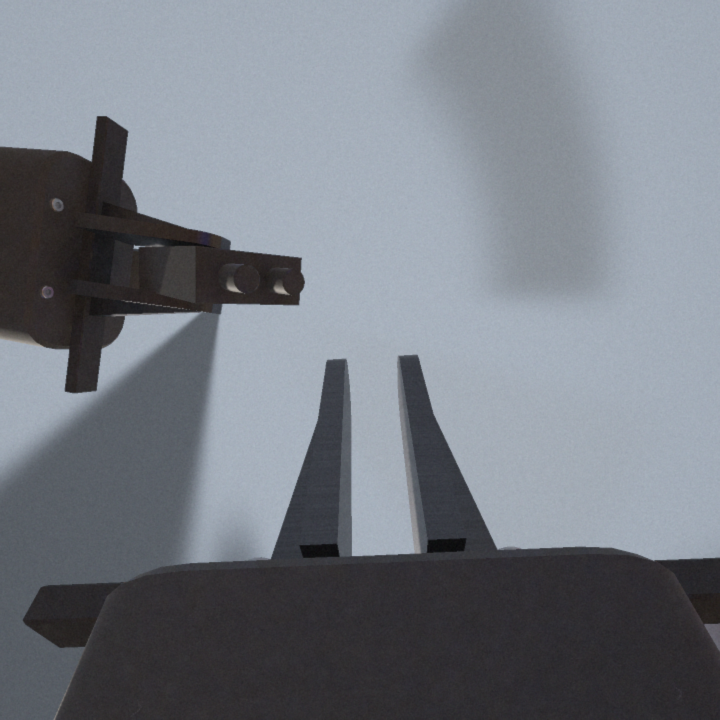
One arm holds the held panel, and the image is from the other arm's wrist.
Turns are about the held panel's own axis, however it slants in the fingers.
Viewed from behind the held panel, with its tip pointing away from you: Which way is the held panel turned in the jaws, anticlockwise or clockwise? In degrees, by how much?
8 deg clockwise
